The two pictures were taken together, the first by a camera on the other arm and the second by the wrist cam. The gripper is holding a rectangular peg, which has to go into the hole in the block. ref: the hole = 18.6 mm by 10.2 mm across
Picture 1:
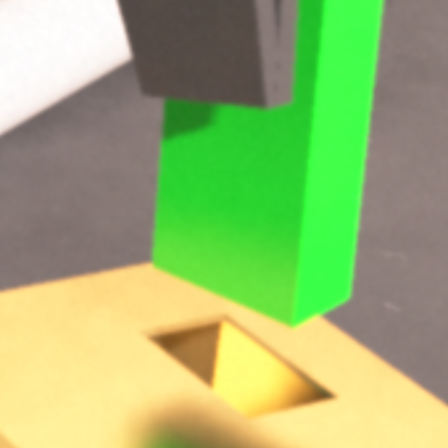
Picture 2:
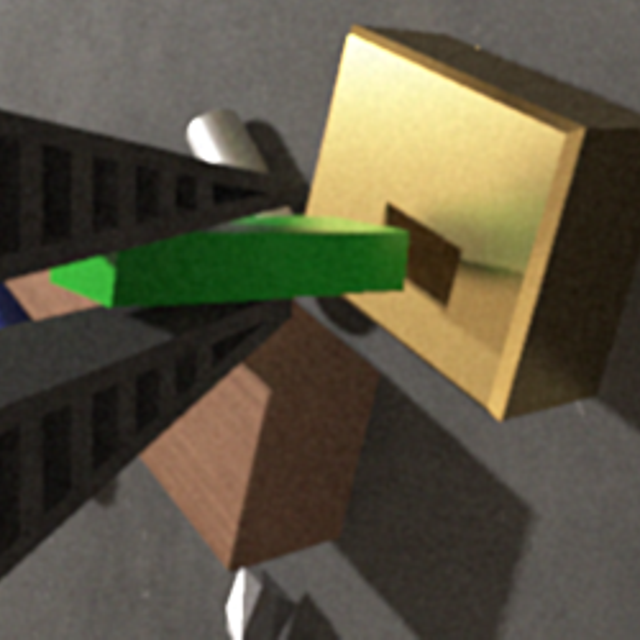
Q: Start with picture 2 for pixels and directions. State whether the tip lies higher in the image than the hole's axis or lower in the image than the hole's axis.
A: higher

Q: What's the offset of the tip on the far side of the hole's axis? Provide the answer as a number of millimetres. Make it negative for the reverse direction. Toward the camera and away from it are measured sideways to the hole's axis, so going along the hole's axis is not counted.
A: +0.5

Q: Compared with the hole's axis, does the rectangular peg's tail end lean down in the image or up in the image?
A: up

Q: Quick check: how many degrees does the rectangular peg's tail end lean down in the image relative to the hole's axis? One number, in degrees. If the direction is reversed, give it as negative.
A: -3

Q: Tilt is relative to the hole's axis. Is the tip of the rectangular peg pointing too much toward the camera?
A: No

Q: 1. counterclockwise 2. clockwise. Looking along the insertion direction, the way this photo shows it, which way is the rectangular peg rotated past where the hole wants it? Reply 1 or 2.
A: 1

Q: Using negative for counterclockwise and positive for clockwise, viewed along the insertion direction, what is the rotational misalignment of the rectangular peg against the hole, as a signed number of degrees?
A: -17°
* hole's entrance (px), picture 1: (236, 363)
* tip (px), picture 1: (249, 282)
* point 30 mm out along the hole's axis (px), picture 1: (275, 95)
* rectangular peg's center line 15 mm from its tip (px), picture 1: (261, 148)
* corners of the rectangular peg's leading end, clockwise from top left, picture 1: (152, 267), (208, 238), (349, 297), (293, 329)
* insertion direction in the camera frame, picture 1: [-0.07, 0.91, 0.40]
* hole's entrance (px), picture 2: (415, 254)
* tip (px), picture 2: (368, 252)
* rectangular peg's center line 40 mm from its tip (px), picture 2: (156, 256)
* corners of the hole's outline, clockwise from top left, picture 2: (387, 204), (460, 250), (444, 308), (374, 257)
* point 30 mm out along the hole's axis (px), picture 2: (271, 268)
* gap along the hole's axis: 10.0 mm
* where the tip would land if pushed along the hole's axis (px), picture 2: (412, 248)
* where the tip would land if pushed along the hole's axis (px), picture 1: (237, 369)

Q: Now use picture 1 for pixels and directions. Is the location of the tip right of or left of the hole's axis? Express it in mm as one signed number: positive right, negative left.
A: +0.1

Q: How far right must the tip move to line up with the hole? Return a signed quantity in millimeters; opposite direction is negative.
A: -0.1
